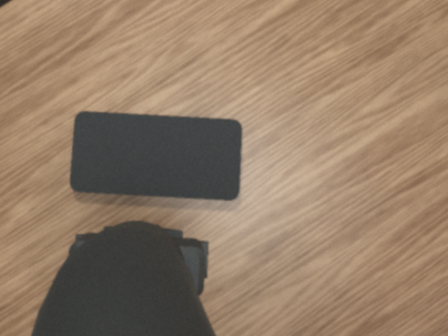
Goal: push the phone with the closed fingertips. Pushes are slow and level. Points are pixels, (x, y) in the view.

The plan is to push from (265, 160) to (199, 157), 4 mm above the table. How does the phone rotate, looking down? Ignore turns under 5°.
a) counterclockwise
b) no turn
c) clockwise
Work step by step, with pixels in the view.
In the view, it goes mostly left.
The center of mass is at (156, 155).
The push's line passes through the center of mass.
Pushing left, through the center of mass, slides it with almost no turn.
Answer: b
